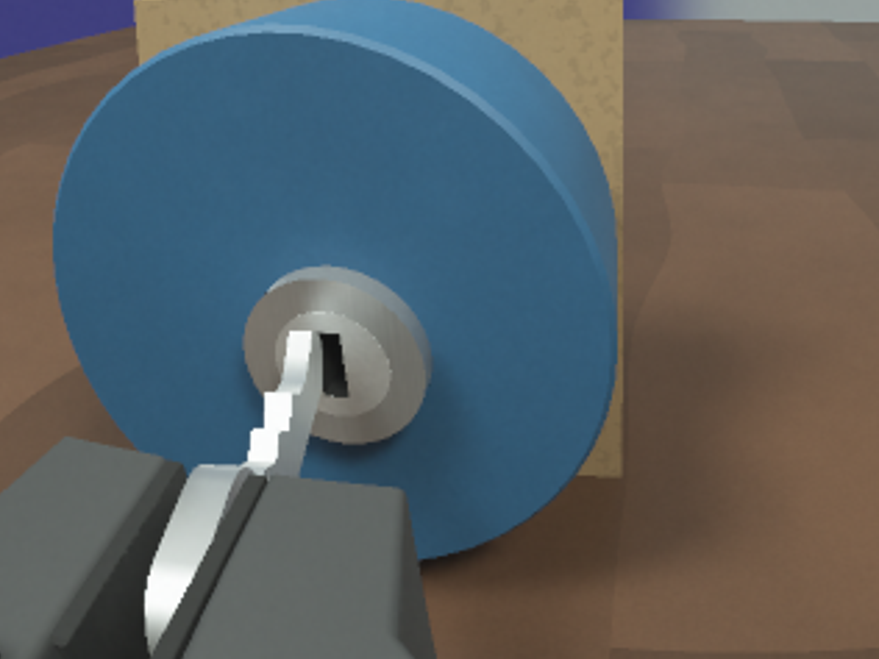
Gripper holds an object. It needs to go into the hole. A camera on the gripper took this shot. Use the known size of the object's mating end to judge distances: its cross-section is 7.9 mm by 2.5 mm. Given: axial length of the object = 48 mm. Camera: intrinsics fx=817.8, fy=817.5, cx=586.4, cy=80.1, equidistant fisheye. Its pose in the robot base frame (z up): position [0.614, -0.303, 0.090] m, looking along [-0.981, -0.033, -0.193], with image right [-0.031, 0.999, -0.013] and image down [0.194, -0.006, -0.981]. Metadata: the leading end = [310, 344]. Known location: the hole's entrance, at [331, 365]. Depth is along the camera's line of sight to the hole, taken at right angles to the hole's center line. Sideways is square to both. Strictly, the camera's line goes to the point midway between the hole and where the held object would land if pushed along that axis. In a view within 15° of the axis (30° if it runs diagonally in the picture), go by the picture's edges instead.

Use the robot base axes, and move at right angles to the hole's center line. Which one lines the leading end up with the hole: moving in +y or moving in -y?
+y
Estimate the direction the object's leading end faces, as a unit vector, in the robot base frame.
[-0.99, -0.15, 0.05]
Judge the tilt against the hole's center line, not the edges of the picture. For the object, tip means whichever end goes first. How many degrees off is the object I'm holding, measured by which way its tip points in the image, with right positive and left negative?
-9°
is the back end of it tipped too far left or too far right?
right
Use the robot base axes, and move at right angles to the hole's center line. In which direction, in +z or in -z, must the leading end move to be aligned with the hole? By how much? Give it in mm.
-z, 3 mm
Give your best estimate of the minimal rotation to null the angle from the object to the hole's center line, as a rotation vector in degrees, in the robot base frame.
[0, -3, -9]
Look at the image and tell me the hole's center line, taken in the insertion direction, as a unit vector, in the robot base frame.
[-1.00, 0.00, 0.00]
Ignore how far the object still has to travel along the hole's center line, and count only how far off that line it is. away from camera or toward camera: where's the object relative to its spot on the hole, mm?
toward camera, 2 mm
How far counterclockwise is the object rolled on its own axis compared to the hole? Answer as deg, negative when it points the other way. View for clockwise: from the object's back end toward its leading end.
-1
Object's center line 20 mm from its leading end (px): [273, 459]
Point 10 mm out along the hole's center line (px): [302, 413]
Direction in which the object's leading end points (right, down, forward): [-0.12, -0.24, 0.96]
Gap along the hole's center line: 2 mm
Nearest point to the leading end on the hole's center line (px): [327, 372]
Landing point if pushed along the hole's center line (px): [315, 338]
